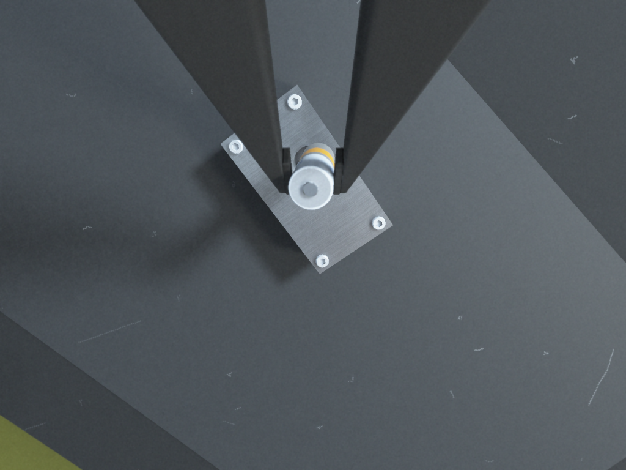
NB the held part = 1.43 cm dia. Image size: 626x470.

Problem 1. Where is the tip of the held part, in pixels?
(318, 159)
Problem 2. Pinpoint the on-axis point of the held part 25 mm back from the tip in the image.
(315, 171)
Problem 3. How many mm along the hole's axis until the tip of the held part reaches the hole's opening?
Can't tell exactly when looking along the axis: about 13 to 34 mm. A look from the side would settle it.
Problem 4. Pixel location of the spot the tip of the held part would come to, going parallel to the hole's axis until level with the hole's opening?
(317, 154)
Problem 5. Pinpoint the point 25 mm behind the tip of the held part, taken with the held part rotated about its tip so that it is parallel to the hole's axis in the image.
(318, 166)
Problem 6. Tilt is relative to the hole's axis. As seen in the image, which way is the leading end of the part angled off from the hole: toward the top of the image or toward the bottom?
top
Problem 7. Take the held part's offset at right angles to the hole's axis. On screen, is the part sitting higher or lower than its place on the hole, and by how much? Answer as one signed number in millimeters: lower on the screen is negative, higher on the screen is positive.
+4.0 mm
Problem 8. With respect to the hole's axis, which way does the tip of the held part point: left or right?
Right
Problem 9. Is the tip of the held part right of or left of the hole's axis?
Right
